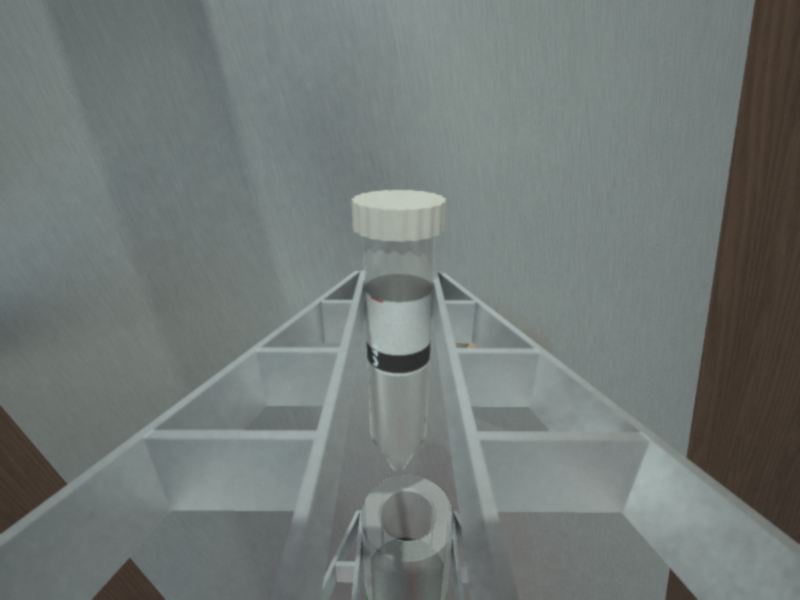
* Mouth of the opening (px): x=407, y=513
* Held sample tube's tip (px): x=398, y=466
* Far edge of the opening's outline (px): x=407, y=489
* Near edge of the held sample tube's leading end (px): x=398, y=471
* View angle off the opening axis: 35 degrees
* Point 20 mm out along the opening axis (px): x=408, y=477
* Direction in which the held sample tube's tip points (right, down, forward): [0.00, 0.90, 0.44]
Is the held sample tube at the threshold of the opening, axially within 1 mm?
No
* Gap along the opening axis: 27.8 mm
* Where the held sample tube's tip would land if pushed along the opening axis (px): x=398, y=516
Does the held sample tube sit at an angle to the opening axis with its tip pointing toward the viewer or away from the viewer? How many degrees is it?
0 degrees
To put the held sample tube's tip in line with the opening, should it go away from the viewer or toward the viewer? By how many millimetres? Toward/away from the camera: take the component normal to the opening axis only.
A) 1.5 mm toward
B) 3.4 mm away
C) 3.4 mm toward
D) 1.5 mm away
D
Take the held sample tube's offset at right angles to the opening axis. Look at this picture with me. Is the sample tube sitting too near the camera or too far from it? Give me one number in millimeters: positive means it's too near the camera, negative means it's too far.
+1.5 mm
